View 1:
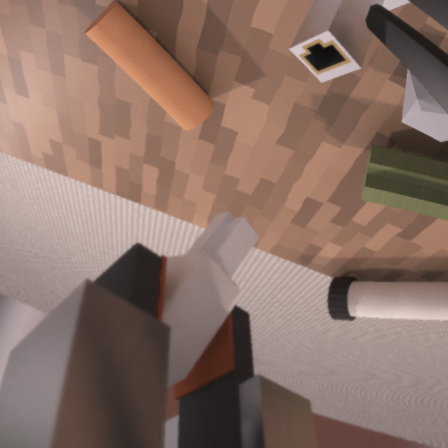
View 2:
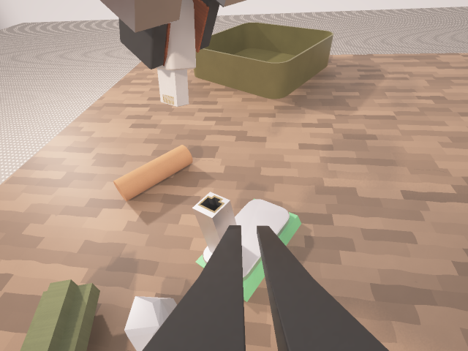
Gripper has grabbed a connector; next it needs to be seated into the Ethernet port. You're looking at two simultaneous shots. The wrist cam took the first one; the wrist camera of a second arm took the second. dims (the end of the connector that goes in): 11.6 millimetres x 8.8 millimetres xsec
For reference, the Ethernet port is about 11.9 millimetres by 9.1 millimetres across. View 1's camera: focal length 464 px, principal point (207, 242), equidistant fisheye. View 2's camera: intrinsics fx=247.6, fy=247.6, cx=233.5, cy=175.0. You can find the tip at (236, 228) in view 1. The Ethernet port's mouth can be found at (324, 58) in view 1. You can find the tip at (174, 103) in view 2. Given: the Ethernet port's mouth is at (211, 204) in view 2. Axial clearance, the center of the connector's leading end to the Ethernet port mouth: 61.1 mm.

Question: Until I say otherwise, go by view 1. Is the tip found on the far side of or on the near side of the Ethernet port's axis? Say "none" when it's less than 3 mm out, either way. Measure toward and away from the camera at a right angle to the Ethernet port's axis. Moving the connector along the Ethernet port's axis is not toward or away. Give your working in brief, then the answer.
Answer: View 1: tip at (236, 228), Ethernet port at (324, 58)
View 2: tip at (174, 103), Ethernet port at (211, 204)
Let g be the gap along the axis, d the offset away from view 1's camera, and s the offset to the right in view 1
s ≈ -2.8 mm
In view 1 it looks 45.4 mm out along the axis: 0.72 g + 0.7 d + 0.01 s = 45.4
In view 2 it looks -1.1 mm across the axis (right is positive): -0.92 d - 0.4 s = -1.1
Solving: g = 60.7 mm, d = 2.4 mm
Answer: none

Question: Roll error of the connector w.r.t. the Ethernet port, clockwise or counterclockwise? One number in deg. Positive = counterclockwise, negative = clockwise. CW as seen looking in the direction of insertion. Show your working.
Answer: Across its tip, its midline runs from (225, 215) to (246, 241)
Matched to the Ethernet port, that would run from (225, 215) to (246, 241)
So it's rolled about 0°
Answer: 0

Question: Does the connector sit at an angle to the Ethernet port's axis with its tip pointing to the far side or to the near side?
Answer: far side

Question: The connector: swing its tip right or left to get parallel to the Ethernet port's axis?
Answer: left

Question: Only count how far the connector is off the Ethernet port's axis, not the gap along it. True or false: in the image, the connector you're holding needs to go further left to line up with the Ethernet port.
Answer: False

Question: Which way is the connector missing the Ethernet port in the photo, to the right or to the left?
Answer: It's missing it to the left.
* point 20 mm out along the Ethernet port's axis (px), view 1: (304, 104)
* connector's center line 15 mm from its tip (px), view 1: (203, 274)
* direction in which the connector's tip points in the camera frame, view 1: [0.53, -0.70, 0.47]
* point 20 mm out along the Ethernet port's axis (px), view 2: (202, 177)
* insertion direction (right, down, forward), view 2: [0.19, 0.78, 0.59]
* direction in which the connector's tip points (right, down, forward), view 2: [-0.03, 0.87, 0.49]
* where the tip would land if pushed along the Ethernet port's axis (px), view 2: (208, 201)
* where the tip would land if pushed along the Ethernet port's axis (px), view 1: (314, 59)

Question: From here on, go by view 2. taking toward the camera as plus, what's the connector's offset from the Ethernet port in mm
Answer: -3.5 mm

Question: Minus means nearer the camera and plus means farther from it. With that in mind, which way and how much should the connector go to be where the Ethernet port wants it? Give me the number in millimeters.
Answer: -3.5 mm
